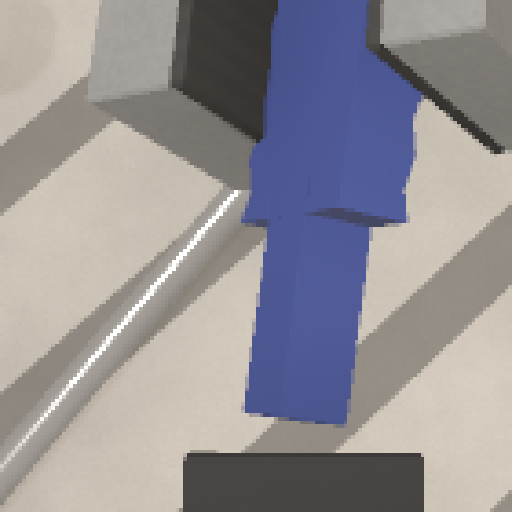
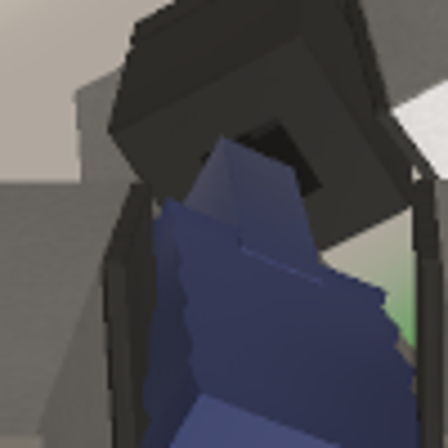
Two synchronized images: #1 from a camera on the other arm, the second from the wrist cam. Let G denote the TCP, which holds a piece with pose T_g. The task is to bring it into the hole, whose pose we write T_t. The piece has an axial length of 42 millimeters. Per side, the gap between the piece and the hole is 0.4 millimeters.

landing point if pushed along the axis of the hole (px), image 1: [294, 458]
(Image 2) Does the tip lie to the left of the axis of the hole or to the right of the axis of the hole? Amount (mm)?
left, 1.8 mm
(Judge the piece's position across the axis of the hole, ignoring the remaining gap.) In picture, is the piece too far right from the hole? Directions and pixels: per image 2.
No
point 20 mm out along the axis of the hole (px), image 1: [309, 217]
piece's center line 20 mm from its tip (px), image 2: [263, 305]
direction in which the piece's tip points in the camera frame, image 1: [-0.12, 0.98, -0.16]
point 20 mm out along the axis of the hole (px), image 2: [252, 296]
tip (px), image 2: [238, 183]
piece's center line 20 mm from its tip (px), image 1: [325, 182]
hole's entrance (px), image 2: [261, 172]
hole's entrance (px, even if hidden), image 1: [308, 457]
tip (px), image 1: [294, 419]
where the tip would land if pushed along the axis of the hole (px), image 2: [239, 165]
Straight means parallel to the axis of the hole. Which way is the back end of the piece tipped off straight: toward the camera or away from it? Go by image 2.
The back end is tipped toward the camera.
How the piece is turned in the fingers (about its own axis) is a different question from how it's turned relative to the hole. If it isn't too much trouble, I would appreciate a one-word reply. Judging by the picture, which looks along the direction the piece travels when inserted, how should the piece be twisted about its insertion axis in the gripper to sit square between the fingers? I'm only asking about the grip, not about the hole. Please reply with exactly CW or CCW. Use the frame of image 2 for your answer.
CCW
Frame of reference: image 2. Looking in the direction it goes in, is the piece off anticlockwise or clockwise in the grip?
clockwise
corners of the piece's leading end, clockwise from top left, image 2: [220, 134], [292, 166], [255, 231], [183, 201]
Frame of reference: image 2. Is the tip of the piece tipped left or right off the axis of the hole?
left
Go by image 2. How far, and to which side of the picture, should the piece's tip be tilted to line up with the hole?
7° to the right
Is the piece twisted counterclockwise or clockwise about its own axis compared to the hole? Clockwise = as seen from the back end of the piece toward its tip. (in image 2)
counterclockwise
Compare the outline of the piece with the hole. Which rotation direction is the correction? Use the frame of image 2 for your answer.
Clockwise
